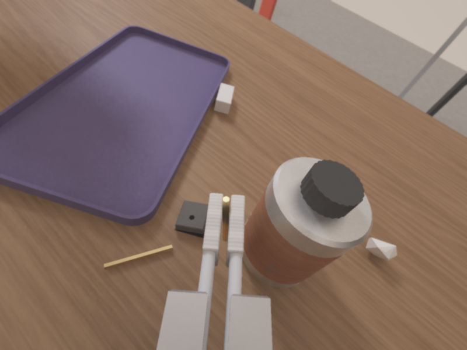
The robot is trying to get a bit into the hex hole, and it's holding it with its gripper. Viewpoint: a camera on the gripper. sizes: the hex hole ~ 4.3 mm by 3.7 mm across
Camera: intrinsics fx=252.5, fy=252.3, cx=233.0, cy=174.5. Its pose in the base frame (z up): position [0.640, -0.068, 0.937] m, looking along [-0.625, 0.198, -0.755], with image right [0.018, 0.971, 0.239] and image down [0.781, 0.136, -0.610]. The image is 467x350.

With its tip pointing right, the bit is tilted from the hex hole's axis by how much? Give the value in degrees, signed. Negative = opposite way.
1
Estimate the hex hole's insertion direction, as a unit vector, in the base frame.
[0.04, 0.19, -0.98]
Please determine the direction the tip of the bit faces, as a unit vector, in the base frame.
[0.06, 0.21, -0.98]
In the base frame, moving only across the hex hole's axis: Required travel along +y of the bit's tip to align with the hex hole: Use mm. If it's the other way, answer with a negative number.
-22.6
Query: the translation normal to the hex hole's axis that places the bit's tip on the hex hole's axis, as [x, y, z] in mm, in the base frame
[-21.4, -22.6, -5.3]
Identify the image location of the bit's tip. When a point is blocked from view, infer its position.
[225, 239]
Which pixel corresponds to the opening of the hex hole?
[191, 217]
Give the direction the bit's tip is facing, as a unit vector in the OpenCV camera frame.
[-0.03, 0.67, 0.74]
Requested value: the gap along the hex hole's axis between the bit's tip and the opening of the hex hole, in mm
10.5 mm
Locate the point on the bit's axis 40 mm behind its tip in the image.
[226, 200]
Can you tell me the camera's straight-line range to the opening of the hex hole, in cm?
18.0 cm
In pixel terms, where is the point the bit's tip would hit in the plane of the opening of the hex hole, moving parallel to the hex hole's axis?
[225, 246]
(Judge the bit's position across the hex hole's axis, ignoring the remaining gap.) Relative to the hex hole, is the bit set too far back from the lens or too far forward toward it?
Too far forward toward the lens, 23.7 mm.
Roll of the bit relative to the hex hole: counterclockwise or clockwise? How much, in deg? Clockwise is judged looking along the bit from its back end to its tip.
Unclear from this view: somewhere between 8 degrees clockwise and 39 degrees counterclockwise. I'd look again from closer, or from another side.
